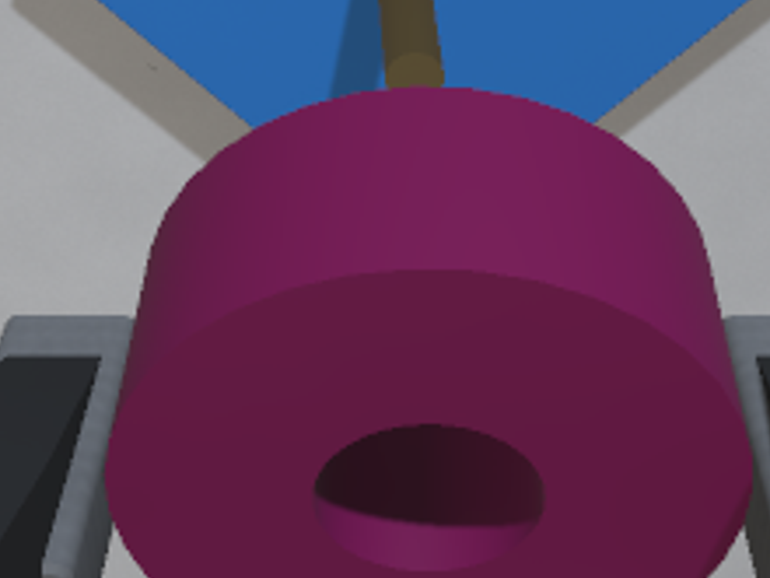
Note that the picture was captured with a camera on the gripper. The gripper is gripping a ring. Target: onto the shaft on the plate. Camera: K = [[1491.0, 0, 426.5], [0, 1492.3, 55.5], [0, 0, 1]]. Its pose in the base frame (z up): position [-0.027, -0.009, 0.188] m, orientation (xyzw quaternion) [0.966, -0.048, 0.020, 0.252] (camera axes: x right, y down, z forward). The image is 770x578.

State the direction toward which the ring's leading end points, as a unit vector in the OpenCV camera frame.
[0.00, -0.59, 0.81]
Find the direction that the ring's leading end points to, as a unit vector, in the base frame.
[0.07, 0.12, -0.99]
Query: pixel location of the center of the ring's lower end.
(428, 307)
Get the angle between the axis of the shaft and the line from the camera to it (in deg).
30.1
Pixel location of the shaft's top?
(414, 79)
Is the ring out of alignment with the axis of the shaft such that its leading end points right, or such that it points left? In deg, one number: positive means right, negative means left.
4.2
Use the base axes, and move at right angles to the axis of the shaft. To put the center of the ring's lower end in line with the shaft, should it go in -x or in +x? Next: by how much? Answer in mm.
1.0 mm +x
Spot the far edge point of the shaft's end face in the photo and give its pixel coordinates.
(417, 104)
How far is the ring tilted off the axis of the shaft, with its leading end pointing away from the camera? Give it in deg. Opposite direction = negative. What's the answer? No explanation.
-6.9
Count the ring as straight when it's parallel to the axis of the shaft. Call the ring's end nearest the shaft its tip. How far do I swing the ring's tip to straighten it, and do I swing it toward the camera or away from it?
6.9°, away from the camera
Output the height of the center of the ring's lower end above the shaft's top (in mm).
37.4
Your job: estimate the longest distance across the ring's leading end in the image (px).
565
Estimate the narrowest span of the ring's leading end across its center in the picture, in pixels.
399
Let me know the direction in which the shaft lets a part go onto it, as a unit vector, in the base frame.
[0.00, 0.00, -1.00]
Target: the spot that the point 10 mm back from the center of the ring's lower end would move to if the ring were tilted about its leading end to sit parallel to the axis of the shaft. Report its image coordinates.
(436, 390)
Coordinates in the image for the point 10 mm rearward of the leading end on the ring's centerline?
(428, 402)
